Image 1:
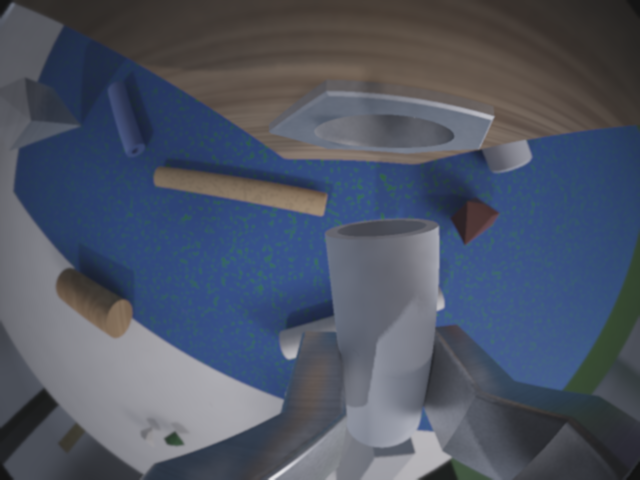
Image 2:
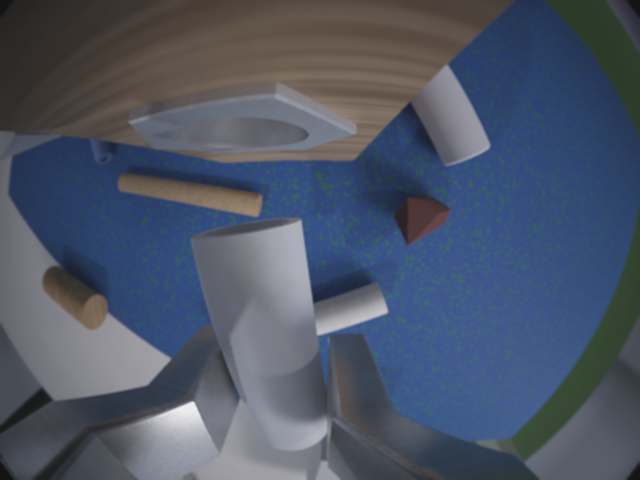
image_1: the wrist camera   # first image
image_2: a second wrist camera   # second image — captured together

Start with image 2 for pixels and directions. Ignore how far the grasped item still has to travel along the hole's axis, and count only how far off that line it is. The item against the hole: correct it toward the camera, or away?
toward the camera
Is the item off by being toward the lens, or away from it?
Away from the lens, 1.7 mm.
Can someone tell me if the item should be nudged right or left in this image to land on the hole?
It should be nudged left.
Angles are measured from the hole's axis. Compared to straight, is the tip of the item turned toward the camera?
No
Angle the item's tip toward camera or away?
toward
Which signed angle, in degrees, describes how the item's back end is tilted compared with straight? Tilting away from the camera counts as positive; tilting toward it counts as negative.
-3°
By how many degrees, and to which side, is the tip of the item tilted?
7° to the left
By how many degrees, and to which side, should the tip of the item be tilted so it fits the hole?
7° to the right
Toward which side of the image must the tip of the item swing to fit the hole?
Right
